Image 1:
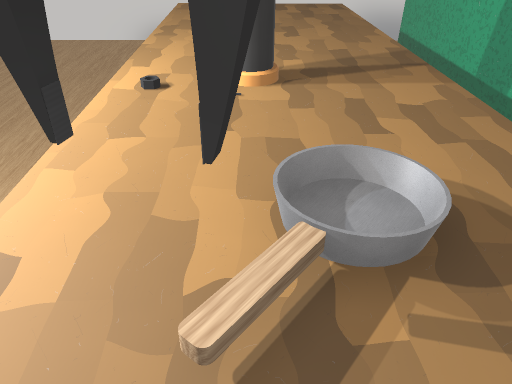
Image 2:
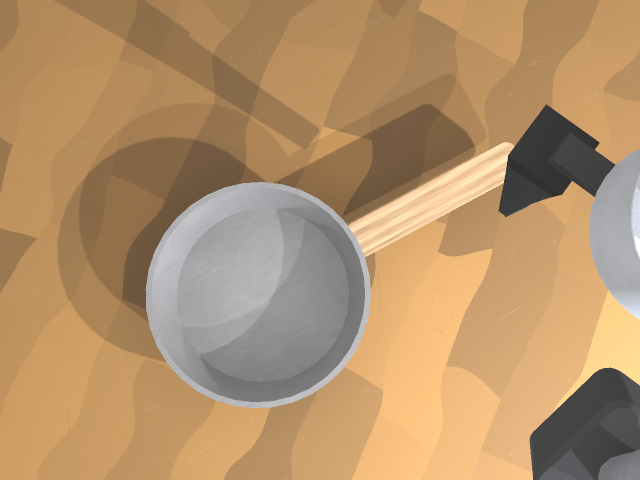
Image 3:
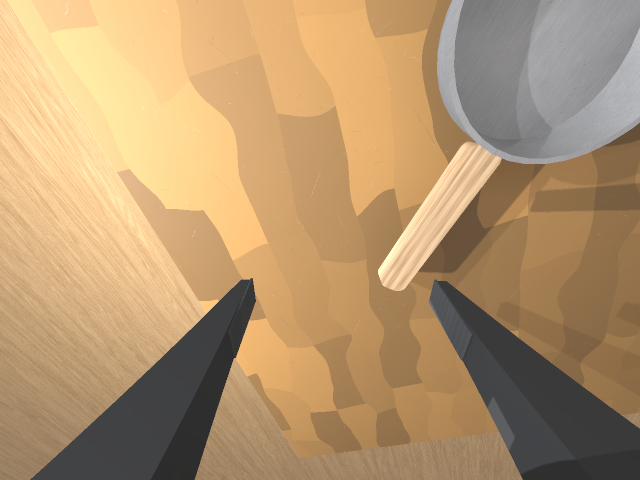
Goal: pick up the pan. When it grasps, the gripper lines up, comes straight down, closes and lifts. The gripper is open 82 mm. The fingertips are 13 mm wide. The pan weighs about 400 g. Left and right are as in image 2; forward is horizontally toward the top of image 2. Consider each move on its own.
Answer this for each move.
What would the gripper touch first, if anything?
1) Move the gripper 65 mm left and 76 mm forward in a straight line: Nothing
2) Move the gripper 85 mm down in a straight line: Nothing
